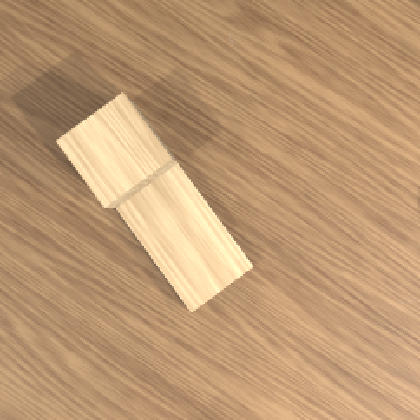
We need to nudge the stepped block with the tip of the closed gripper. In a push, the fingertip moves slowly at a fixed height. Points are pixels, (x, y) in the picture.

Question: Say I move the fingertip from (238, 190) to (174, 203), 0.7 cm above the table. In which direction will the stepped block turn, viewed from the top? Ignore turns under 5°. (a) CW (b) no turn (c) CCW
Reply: a
